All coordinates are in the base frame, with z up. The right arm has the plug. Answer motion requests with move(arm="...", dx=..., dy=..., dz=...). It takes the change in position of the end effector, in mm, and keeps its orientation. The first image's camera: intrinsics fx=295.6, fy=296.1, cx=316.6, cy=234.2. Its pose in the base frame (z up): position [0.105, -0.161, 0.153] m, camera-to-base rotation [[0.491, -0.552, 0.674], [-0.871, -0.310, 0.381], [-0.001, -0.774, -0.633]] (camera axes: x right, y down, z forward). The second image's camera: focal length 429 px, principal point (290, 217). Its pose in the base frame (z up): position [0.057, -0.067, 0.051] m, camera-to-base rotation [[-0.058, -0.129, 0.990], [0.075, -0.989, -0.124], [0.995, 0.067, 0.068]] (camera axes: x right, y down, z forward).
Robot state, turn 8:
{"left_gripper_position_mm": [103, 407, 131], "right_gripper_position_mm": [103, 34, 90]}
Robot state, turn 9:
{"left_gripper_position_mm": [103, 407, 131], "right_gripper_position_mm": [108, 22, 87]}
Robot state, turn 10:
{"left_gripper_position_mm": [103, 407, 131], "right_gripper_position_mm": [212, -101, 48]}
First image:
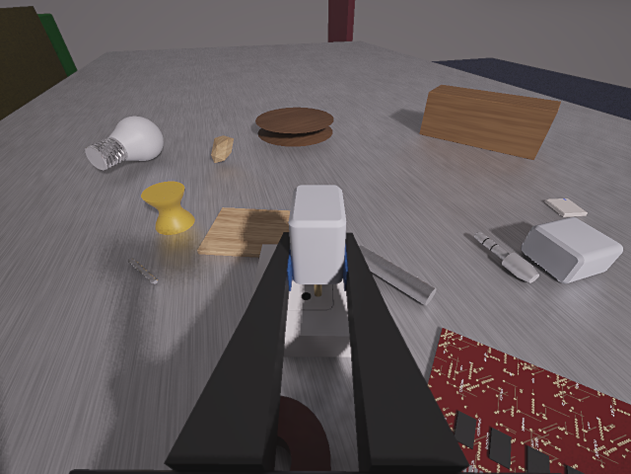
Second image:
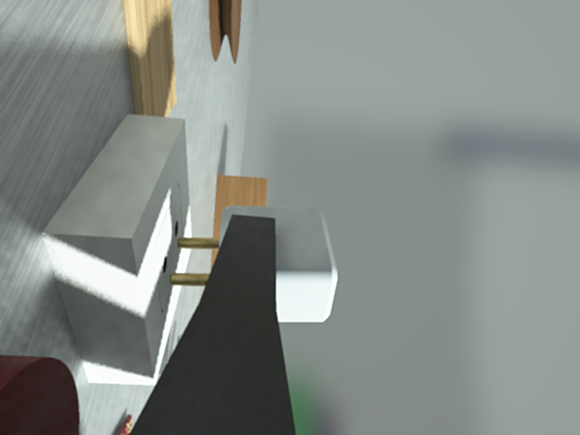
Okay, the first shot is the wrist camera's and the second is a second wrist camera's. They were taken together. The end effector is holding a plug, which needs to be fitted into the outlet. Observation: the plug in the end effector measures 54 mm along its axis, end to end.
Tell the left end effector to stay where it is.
move(arm="left", dx=0, dy=0, dz=0)
